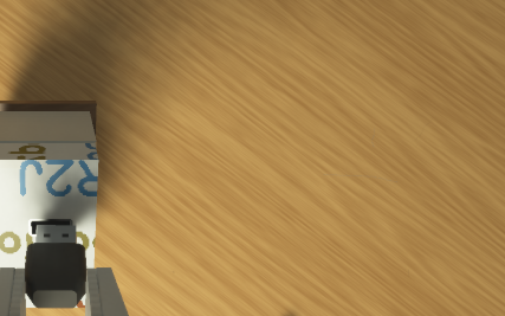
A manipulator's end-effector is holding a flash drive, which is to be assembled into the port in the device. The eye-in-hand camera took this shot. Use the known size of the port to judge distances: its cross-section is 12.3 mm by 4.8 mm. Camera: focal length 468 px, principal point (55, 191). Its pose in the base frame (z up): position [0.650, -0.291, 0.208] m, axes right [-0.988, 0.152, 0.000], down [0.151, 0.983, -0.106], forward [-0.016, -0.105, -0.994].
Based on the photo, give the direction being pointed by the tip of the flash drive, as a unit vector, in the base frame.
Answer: [-0.10, -0.57, -0.81]

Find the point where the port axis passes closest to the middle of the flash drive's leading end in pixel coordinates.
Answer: (50, 232)

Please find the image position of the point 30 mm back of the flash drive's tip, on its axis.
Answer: (55, 298)

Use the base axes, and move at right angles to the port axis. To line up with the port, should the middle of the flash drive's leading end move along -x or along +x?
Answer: +x

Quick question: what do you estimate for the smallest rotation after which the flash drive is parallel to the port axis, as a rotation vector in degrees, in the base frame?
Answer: [3, -1, 0]

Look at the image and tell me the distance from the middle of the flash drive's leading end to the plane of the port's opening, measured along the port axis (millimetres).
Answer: 2.9 mm

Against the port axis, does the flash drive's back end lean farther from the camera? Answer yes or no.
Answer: yes

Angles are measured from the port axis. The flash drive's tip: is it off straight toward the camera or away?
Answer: Toward, by 3°.

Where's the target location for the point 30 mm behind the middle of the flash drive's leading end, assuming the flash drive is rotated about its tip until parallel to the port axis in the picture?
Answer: (56, 293)

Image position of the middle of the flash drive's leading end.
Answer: (56, 230)

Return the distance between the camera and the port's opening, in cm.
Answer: 14.6 cm

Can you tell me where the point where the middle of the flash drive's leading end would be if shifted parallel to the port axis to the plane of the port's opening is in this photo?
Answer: (56, 226)

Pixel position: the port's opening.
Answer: (50, 227)

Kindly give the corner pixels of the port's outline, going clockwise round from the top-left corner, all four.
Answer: (30, 220), (70, 220), (70, 234), (31, 234)

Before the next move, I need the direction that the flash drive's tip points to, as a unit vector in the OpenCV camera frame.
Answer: [0.01, -0.49, 0.87]
